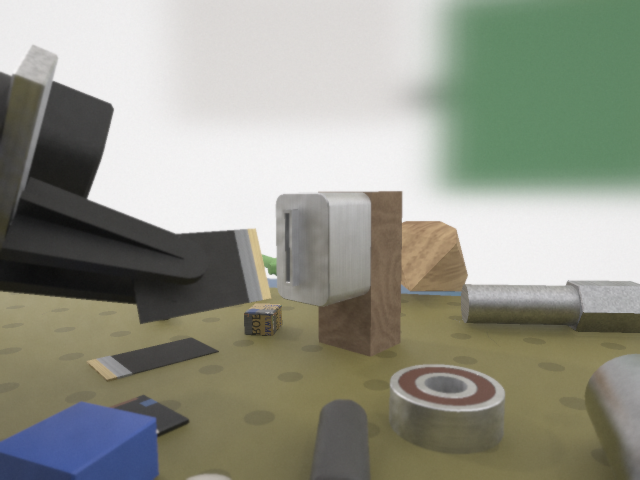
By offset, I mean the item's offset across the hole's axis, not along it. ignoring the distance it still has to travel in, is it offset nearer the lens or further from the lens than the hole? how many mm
nearer the lens, 4 mm

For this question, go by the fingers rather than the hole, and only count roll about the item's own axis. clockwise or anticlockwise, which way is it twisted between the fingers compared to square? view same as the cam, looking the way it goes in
clockwise

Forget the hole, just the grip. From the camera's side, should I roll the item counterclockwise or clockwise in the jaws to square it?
counterclockwise

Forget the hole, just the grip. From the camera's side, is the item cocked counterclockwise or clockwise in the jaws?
clockwise

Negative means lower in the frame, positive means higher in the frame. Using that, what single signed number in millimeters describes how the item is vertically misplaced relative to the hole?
-5 mm

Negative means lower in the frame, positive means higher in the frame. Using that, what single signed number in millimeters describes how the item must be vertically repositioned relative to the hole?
+5 mm

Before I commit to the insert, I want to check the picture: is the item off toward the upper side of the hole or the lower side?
It's off toward the lower side in the picture.

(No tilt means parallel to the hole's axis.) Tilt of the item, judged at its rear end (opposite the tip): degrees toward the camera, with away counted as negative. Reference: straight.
-4°

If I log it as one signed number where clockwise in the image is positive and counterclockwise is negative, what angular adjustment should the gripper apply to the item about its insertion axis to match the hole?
19°

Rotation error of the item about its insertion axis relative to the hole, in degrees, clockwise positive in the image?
-19

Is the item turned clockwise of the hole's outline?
No.
